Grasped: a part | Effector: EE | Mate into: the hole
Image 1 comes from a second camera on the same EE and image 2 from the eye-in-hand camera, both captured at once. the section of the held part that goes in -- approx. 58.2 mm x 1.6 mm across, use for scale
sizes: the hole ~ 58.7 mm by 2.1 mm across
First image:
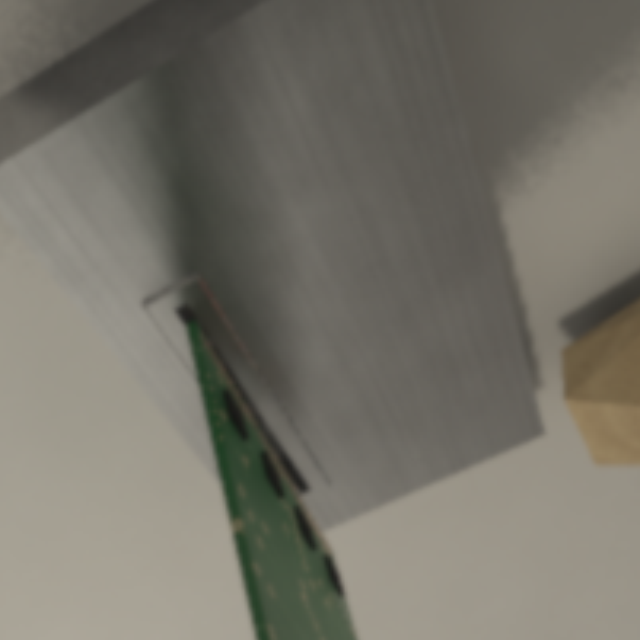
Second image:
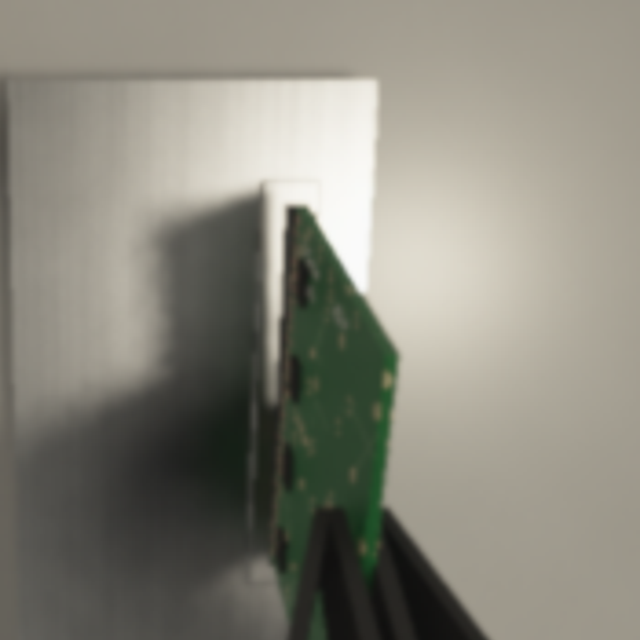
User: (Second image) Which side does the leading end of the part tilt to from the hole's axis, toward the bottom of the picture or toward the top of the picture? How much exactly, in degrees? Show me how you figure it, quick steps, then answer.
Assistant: Leading end at [287, 391]
30 mm back along its center line: [319, 476]
If it were straight, that would be at [320, 435]
The difference has a component of 41.6 px toward the bottom of the picture
At about 7.33 px/mm, that's 41.6 / 7.33 = 5.7 mm
Its back end leans asin(5.7 / 30) = 11° that way, so its leading end points toward the top of the picture
So: up, 11 degrees
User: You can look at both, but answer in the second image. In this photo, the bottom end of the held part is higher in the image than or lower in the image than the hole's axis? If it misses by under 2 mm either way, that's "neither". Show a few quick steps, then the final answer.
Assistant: Leading end at [287, 391], hole at [282, 392]
Gap along the axis ≈ 6.9 mm
Pushed straight in, it lands at [281, 382]
Its miss has a component of 9.5 px toward the top of the picture
Scale that way ≈ 6.21 px/mm
Offset = 9.5 / 6.21 = 1.5 mm
So: neither
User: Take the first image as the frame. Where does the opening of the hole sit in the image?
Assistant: [251, 411]
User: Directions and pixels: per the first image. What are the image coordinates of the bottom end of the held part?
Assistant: [266, 449]
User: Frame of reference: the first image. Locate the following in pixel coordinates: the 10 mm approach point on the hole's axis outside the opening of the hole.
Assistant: [267, 460]
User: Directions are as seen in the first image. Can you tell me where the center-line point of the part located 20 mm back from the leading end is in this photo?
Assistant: [290, 539]
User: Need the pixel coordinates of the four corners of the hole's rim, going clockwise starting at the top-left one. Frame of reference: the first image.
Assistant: [174, 311], [187, 304], [311, 489], [300, 494]
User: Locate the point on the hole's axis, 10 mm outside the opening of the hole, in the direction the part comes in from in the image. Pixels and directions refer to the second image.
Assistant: [291, 405]
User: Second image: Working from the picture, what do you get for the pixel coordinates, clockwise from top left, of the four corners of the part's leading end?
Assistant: [296, 208], [307, 208], [280, 551], [270, 551]
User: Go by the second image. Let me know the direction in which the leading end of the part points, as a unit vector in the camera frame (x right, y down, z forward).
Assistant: [-0.01, -0.48, 0.88]
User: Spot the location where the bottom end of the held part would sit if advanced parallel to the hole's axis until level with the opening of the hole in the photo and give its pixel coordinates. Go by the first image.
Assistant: [255, 415]
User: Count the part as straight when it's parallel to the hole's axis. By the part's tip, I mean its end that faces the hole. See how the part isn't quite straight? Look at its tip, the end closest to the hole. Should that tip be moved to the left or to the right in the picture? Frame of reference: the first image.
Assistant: Left
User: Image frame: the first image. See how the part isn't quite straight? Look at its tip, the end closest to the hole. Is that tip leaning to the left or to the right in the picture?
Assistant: Right
